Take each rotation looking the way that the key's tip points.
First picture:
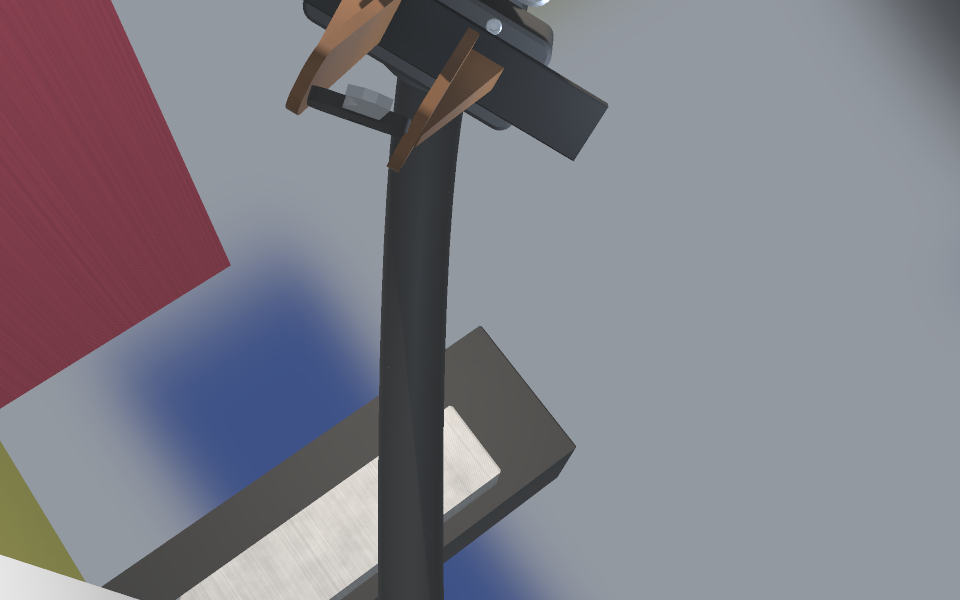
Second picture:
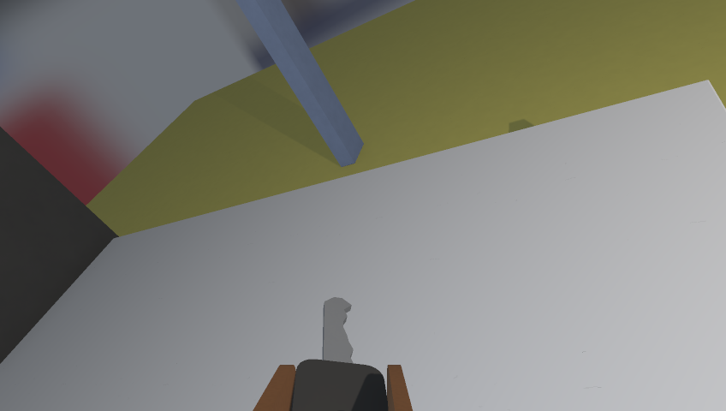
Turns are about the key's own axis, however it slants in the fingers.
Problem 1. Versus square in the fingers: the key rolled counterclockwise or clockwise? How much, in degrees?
clockwise, 12 degrees
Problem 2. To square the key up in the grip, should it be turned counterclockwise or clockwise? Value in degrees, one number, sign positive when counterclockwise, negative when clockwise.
+12
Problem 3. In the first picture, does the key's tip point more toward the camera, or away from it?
toward
